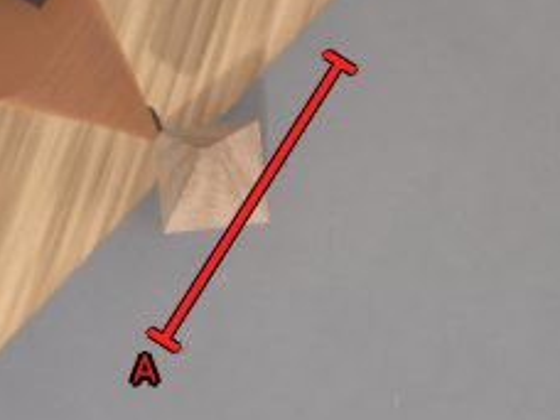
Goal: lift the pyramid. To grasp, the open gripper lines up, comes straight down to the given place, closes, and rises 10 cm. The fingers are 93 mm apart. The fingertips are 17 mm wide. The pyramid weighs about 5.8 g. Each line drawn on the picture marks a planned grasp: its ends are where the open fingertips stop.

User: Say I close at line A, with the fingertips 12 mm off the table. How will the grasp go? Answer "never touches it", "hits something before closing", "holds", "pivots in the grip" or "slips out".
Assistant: slips out
